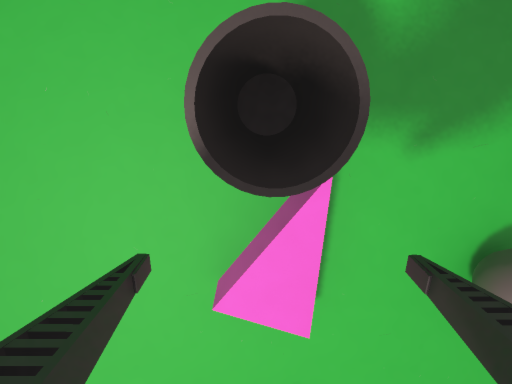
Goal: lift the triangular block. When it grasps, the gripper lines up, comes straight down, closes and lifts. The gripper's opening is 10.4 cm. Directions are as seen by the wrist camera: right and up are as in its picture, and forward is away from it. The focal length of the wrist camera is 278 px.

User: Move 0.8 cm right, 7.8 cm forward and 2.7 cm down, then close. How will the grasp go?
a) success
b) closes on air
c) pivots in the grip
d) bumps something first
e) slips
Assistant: a
